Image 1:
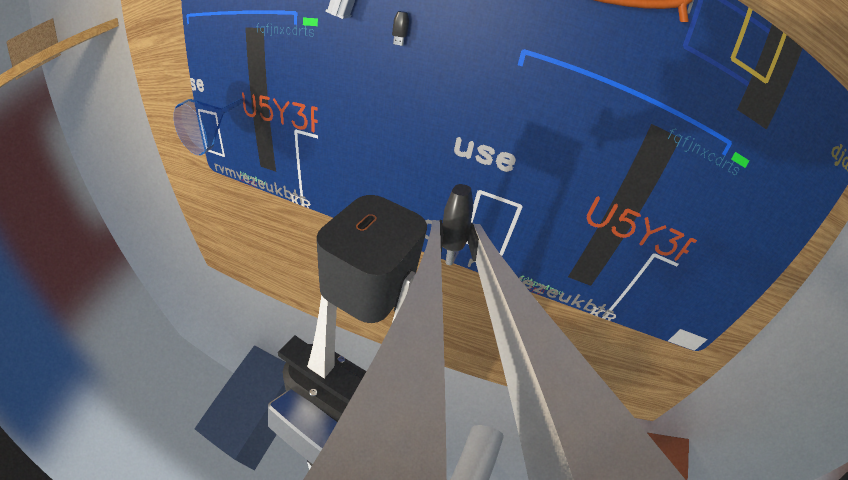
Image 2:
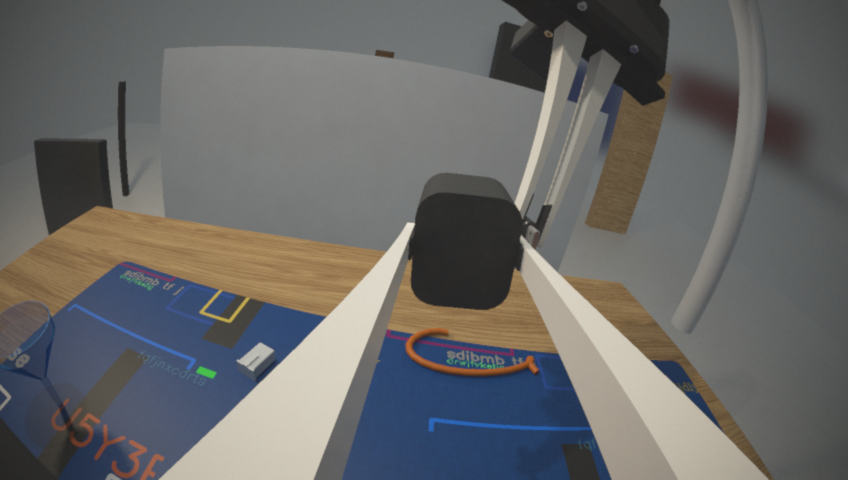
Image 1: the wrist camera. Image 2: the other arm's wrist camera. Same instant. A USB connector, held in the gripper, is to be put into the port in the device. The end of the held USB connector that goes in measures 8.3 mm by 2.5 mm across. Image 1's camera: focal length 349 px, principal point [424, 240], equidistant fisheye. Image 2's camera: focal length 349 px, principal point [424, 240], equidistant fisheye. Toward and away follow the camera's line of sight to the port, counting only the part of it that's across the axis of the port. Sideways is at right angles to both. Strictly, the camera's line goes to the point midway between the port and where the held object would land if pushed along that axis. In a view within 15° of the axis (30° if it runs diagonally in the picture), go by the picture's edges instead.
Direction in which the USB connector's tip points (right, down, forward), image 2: [0.09, 0.33, -0.94]
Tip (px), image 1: [452, 258]
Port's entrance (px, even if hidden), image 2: [449, 226]
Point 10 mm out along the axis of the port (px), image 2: [449, 218]
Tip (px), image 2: [535, 241]
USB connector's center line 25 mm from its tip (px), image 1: [461, 192]
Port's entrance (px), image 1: [366, 222]
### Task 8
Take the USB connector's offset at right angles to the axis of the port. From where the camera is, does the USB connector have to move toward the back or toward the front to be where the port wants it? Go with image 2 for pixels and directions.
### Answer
front
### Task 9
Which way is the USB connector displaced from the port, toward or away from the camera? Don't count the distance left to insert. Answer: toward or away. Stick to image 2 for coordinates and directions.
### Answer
away
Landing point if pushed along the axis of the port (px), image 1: [451, 259]
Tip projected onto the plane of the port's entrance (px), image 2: [535, 242]
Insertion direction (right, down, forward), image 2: [-0.07, 0.38, -0.92]
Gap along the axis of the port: 1 mm
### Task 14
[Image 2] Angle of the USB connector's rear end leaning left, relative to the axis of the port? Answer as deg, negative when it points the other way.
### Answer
10
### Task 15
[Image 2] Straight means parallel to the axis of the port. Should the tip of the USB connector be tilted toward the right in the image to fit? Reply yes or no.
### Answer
no
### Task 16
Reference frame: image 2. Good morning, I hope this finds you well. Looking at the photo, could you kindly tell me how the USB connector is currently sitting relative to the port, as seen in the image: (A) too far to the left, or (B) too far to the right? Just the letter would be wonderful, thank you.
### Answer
B
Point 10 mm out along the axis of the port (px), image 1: [368, 199]
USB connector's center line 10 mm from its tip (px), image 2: [525, 233]
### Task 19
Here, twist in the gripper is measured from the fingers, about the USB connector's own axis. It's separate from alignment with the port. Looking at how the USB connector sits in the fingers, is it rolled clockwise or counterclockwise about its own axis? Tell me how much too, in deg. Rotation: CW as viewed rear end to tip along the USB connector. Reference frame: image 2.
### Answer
Clockwise, 18°
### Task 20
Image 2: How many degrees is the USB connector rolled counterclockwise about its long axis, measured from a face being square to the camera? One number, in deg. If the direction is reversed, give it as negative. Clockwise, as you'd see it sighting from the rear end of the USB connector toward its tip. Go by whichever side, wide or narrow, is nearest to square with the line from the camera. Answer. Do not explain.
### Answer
-30
